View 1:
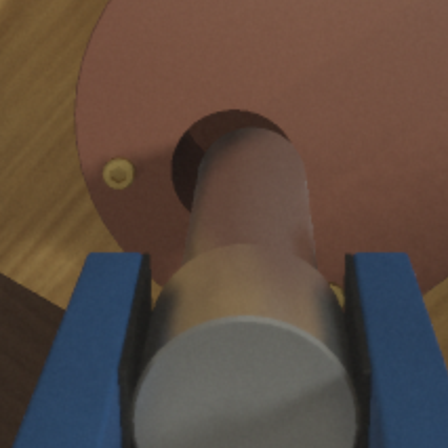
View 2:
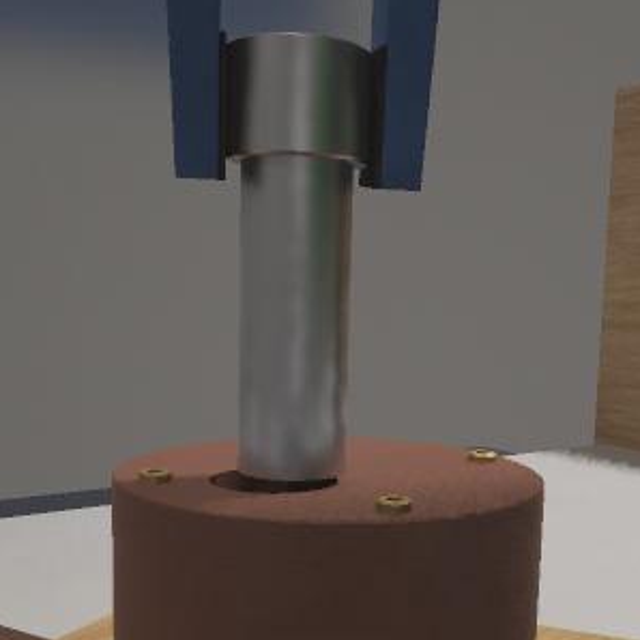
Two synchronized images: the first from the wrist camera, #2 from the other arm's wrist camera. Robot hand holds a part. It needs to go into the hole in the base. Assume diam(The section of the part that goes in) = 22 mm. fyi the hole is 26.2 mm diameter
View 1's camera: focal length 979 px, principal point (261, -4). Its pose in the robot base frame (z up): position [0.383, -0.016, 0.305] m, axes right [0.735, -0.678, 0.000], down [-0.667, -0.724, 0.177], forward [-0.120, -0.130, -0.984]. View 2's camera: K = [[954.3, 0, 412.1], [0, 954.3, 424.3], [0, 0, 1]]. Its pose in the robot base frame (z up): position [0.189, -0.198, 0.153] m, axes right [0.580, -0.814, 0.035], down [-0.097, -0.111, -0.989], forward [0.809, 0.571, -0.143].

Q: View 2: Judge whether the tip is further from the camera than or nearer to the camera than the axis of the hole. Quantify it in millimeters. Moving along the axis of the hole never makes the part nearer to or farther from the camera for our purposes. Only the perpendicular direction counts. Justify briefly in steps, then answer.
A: View 2: tip at (292, 469), hole at (274, 479)
View 1: tip at (251, 179), hole at (234, 170)
Let g be the gap along the axis, d the offset away from view 2's camera, and s the offset to the right in view 2
s ≈ 3.7 mm
In view 2 it looks 2.0 mm out along the axis: 0.98 g + 0.2 d = 2.0
In view 1 it looks 1.4 mm out along the axis: 0.35 g - 0.94 d = 1.4
Solving: g = 2.2 mm, d = -0.7 mm
=> Nearer, 0.7 mm
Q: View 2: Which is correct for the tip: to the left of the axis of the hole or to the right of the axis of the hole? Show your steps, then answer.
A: Tip at (292, 469), hole at (274, 479)
Gap along the axis ≈ 2.2 mm
Pushed straight in, it lands at (292, 480)
Its miss has a component of 18.0 px to the right
Scale that way ≈ 4.91 px/mm
Offset = 18.0 / 4.91 = 3.7 mm
=> Right
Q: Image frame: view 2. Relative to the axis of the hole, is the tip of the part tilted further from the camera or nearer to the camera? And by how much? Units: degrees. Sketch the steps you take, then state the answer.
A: If it were straight, the part would be seen about 79° from end-on
It's seen about 79° from end-on
Its tail end leans 79 - 79 = 0°
=> 0°
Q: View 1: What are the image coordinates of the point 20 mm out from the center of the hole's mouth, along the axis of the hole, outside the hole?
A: (231, 208)
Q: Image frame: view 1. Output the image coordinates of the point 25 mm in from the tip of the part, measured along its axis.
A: (250, 229)
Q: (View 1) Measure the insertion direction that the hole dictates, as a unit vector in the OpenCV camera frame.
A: [0.00, -0.18, 0.98]
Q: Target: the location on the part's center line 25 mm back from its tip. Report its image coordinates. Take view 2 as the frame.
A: (294, 347)
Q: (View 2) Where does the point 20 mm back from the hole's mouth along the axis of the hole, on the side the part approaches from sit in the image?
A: (275, 382)
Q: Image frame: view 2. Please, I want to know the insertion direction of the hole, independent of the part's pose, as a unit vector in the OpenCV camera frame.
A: [-0.03, 0.99, 0.14]
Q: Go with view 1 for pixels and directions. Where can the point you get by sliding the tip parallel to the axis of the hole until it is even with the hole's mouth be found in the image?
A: (252, 175)
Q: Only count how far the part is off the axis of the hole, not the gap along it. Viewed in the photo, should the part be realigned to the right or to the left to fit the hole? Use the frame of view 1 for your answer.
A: Left
